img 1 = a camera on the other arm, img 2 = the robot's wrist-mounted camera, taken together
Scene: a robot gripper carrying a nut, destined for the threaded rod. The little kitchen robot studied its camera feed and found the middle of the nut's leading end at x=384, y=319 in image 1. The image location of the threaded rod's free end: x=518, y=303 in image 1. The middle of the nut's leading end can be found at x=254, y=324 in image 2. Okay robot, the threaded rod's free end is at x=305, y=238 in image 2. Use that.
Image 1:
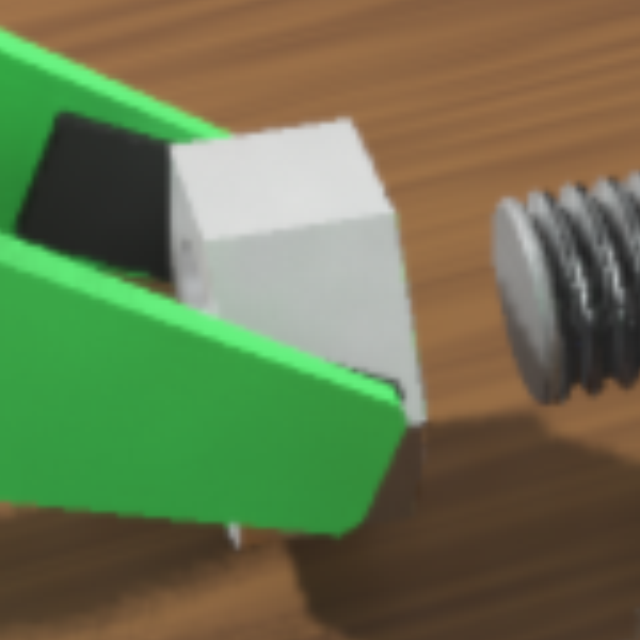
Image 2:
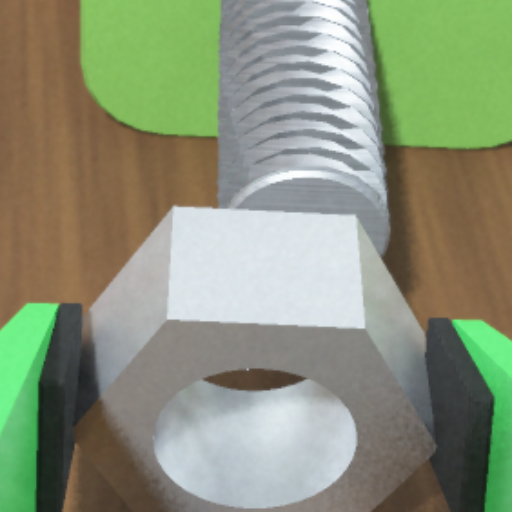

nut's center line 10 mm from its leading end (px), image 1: x=278, y=336
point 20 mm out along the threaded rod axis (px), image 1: x=305, y=346
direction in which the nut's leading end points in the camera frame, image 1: [0.97, -0.17, 0.17]
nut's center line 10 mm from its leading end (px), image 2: x=254, y=391
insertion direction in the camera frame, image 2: [-0.02, -0.68, 0.73]
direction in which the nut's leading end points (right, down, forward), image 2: [-0.01, -0.65, 0.76]
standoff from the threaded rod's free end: 11.6 mm
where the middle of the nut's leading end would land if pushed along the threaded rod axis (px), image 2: x=253, y=251
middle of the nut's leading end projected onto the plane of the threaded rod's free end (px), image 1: x=504, y=295
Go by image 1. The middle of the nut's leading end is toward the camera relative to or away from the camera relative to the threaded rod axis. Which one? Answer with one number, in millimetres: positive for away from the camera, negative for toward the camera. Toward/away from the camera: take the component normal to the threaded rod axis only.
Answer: 6.0
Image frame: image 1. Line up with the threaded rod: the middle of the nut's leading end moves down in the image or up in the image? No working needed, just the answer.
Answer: down
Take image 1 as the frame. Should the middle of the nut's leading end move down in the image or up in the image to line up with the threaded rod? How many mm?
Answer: 1.0 mm down
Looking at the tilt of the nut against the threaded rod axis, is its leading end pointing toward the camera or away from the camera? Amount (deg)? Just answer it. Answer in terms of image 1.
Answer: 1 degree away
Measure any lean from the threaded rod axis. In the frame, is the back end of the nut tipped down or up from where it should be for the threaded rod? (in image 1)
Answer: up
